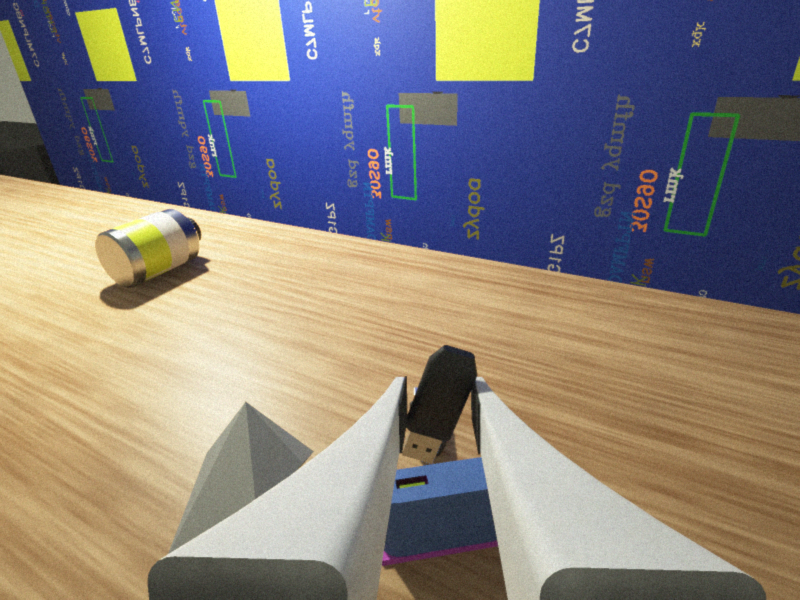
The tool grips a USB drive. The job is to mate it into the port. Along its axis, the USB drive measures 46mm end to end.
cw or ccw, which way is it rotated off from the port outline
cw
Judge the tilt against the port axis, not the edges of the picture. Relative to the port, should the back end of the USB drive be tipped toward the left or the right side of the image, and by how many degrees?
Toward the left side, 20 degrees
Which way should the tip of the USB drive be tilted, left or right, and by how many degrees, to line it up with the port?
Right, 20 degrees
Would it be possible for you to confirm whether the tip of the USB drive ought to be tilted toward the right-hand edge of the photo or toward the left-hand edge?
It ought to be tilted toward the right-hand edge.
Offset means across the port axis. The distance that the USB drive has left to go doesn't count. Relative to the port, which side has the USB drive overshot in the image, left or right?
Right
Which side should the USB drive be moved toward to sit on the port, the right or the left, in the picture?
left
